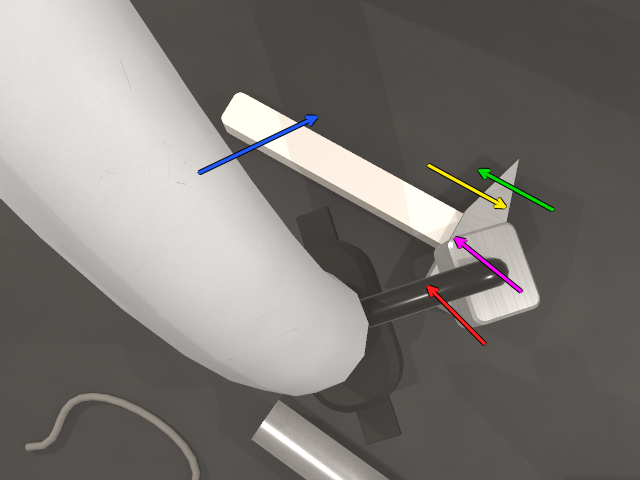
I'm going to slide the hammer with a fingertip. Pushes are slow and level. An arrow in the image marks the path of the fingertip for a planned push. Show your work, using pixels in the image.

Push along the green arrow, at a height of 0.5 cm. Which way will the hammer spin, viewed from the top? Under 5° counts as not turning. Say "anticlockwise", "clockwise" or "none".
Center of mass: [455, 239]
Path: [552, 209] to [480, 170]
Looking along the push, its line passes 5.5 cm right of the center of mass.
Pushing on the right turns it counterclockwise.
Answer: anticlockwise
